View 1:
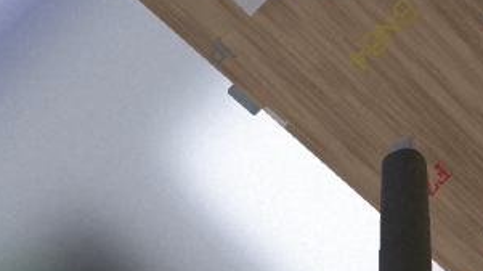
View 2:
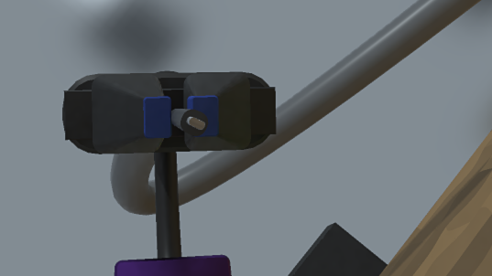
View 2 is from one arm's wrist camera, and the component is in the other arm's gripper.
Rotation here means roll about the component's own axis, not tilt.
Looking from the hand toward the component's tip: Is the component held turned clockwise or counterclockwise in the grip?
counterclockwise
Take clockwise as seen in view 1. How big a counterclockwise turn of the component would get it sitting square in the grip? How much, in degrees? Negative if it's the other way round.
-26
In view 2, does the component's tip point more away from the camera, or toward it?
toward
